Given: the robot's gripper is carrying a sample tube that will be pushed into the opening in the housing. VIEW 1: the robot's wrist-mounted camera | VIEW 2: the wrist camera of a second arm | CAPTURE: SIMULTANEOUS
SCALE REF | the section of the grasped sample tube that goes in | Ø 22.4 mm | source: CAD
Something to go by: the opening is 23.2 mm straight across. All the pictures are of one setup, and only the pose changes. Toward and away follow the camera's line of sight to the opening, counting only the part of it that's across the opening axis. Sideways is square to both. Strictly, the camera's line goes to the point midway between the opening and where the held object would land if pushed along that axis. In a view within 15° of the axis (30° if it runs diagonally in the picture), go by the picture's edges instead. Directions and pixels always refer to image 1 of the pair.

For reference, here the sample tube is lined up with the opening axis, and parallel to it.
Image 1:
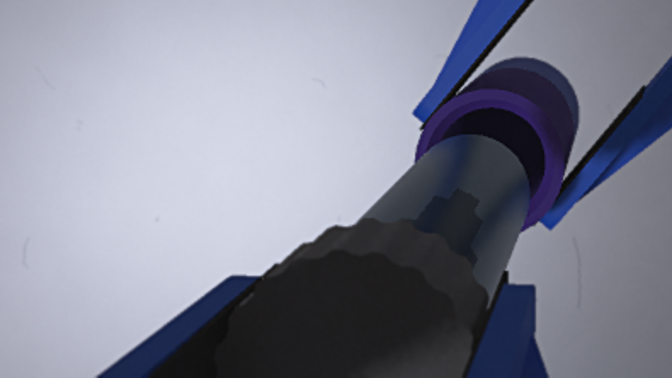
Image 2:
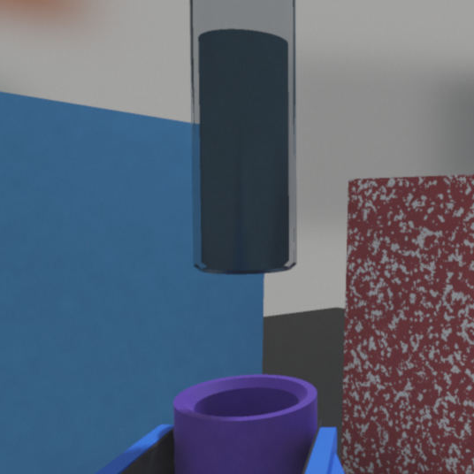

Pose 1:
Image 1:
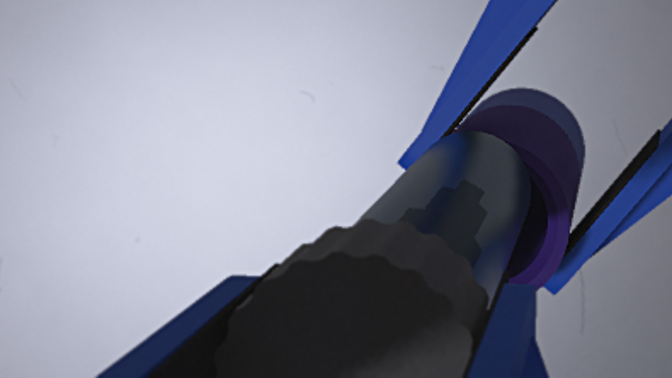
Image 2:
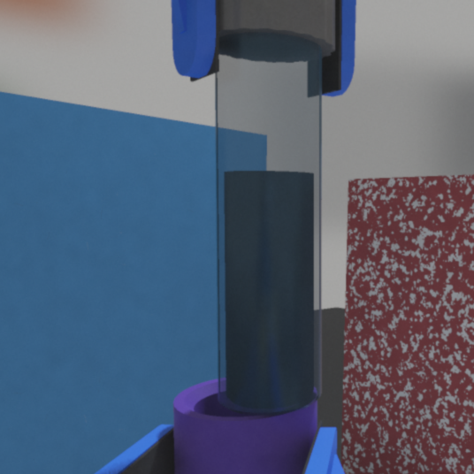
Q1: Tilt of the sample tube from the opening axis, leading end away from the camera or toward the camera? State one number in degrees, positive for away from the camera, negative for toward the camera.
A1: 0.0
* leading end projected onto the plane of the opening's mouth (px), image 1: (470, 190)

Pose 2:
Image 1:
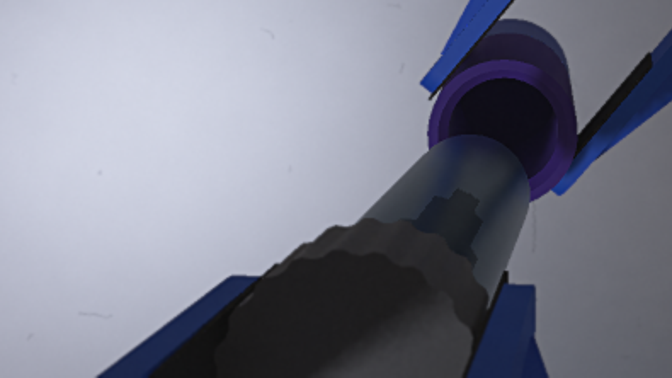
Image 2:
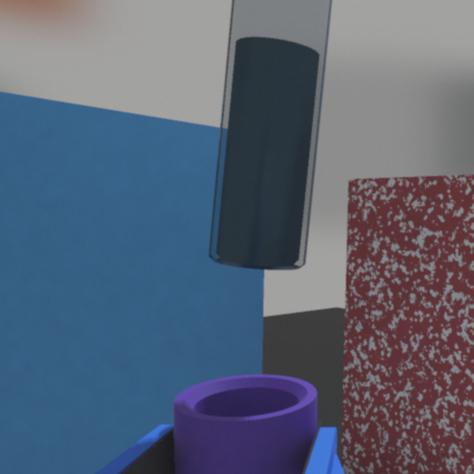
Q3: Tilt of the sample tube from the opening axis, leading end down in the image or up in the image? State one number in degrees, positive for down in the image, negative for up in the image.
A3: 3.5
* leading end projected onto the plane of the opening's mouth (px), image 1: (478, 155)

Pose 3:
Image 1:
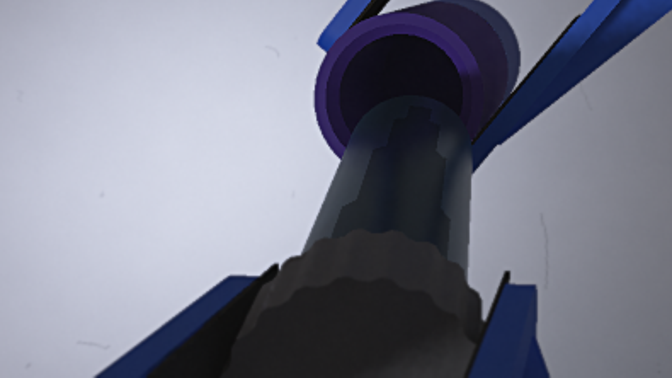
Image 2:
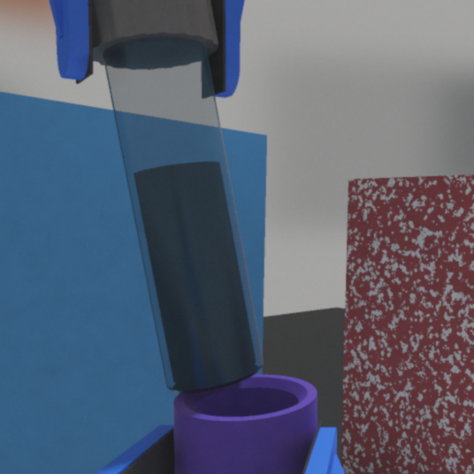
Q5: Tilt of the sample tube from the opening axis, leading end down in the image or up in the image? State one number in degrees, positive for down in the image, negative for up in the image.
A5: -6.4
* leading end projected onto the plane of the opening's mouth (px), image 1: (413, 151)

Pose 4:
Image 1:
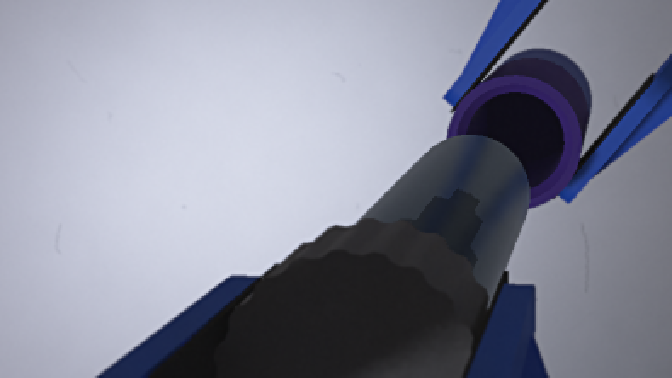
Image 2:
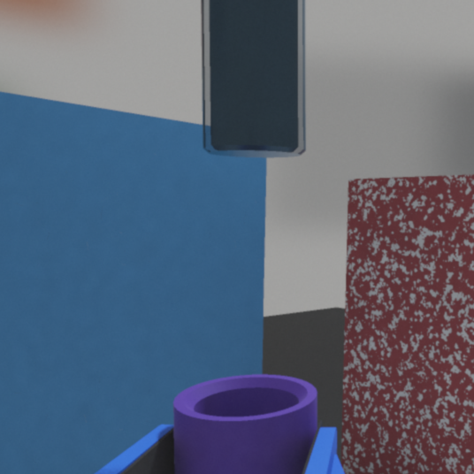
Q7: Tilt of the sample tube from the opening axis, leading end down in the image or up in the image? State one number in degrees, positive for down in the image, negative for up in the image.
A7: 0.0
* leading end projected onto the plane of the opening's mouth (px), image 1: (503, 143)

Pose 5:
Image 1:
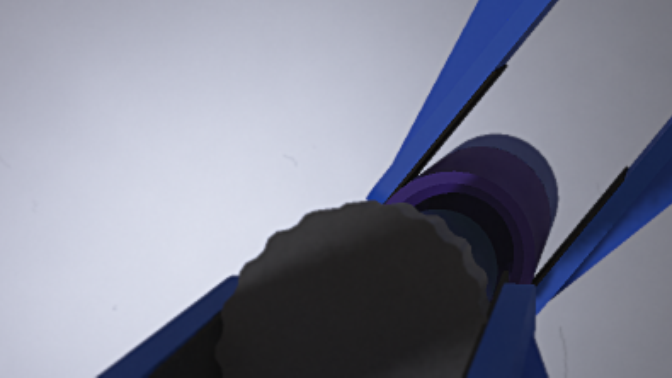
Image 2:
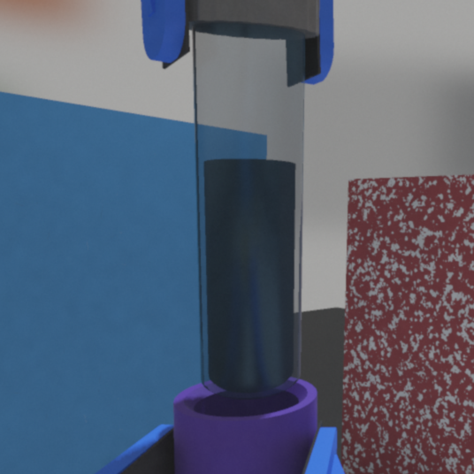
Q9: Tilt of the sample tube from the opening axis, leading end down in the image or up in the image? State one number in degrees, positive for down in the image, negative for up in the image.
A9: 8.0
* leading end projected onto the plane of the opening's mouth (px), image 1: (438, 268)
